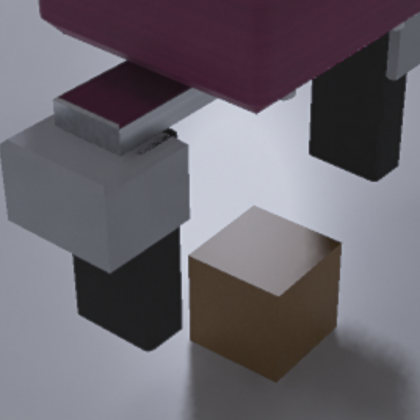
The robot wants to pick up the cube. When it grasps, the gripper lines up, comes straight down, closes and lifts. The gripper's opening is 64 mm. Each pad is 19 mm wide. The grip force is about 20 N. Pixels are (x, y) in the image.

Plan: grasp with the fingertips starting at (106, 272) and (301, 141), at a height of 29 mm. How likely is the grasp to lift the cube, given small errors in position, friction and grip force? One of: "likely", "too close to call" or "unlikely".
unlikely
